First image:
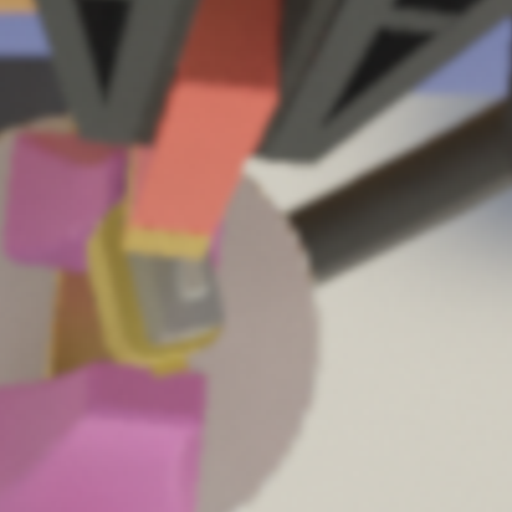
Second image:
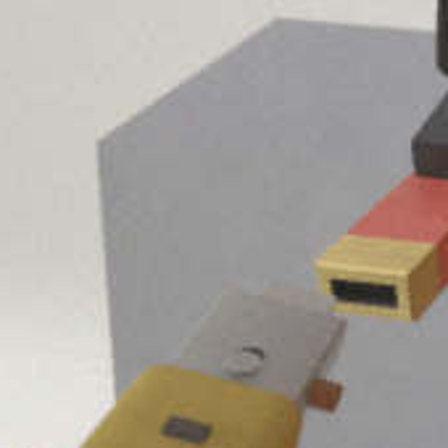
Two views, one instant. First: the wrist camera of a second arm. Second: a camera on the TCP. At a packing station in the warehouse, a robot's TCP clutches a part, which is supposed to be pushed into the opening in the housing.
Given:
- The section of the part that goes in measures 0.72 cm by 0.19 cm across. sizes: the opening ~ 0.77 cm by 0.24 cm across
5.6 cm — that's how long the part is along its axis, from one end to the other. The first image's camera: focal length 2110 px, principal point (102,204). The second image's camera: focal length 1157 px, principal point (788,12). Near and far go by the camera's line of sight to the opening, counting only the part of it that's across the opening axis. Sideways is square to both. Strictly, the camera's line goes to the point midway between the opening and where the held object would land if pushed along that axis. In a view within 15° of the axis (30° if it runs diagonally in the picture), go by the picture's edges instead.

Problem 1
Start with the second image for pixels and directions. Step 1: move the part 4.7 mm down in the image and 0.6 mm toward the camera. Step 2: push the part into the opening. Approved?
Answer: Not yet. Swing the part's back end 8° up in the image and 7° away from the camera, pivoting on its leading end. Turn it 19° counterclockwise, as seen from its back end. Then make that move, and slide it straight in.
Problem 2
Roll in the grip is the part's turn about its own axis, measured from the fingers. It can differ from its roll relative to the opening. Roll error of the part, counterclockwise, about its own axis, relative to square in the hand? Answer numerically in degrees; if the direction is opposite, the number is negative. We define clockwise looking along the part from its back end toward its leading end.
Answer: -19
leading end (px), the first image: (188,252)
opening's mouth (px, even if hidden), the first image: (166,188)
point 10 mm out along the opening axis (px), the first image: (153,224)
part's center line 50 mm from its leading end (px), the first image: (133,300)
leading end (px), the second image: (304,294)
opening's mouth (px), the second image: (363,293)
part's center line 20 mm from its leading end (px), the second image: (222,412)
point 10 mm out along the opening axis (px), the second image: (315,343)
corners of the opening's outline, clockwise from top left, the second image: (332,281), (393,287), (395,305), (335,298)
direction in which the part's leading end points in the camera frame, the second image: [0.00, -0.33, 0.94]
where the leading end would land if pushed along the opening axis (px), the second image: (331,268)
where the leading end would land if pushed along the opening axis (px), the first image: (197,233)
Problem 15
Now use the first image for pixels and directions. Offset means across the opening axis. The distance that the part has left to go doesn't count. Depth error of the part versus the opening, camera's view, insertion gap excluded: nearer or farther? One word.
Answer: nearer
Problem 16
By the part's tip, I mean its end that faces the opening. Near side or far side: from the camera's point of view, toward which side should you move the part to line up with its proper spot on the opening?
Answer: Far side
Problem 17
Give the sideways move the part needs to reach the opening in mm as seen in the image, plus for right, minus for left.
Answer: -3.8 mm
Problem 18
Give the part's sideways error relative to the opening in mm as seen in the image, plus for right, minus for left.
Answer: +3.8 mm
